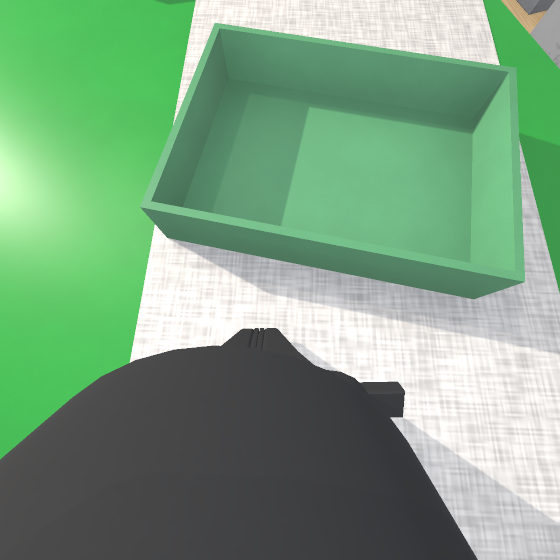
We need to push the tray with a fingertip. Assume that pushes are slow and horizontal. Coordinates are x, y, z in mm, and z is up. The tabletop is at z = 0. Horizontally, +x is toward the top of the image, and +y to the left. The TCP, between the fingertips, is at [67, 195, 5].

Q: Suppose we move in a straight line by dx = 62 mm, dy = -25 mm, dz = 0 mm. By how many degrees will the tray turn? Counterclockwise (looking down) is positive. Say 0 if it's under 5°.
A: 0
